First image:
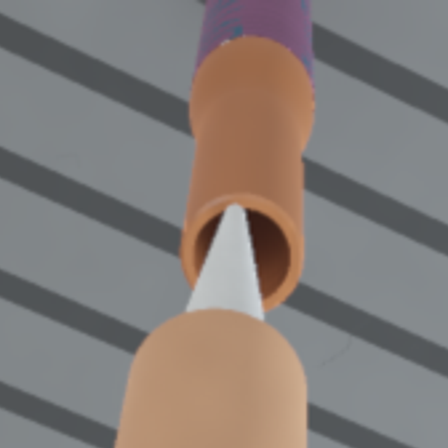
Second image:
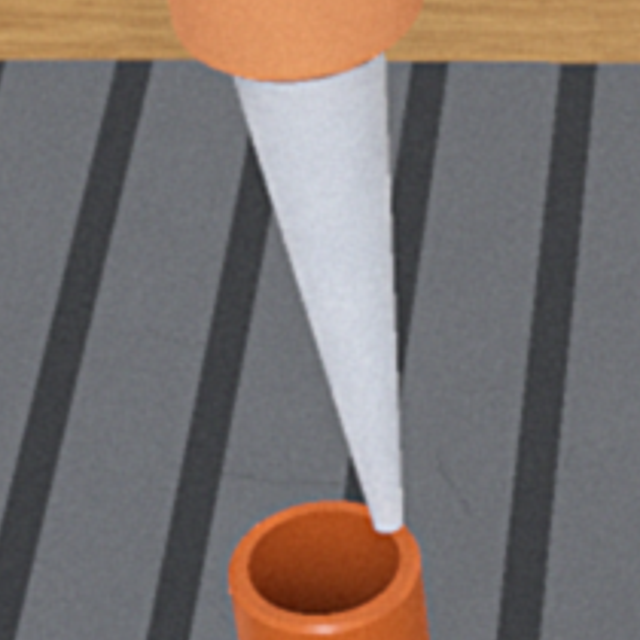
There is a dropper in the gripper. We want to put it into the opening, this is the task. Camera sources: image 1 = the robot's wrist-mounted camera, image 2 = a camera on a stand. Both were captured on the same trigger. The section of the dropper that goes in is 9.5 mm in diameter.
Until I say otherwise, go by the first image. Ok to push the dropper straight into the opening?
No. Swing the dropper's tail end 2° closer to the camera, pivoting on its tip. Shift the dropper 1.0 mm right and 4.7 mm farther from the camera. Then slide it straight in.
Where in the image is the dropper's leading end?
(235, 213)
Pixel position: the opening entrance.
(241, 257)
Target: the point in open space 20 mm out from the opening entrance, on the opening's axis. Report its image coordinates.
(236, 331)
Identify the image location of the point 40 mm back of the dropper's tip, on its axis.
(217, 389)
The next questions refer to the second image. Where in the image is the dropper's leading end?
(388, 522)
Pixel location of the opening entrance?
(323, 562)
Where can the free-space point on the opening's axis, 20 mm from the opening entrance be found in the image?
(290, 325)
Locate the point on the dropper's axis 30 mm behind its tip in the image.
(324, 154)
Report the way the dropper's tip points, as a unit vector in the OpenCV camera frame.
[0.06, 0.68, 0.74]
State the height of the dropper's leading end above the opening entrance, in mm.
1.3 mm
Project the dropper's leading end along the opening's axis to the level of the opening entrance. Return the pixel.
(390, 536)
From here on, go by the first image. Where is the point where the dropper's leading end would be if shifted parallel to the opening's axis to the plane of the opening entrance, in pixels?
(235, 209)
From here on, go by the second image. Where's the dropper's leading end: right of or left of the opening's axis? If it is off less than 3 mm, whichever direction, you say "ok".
Right
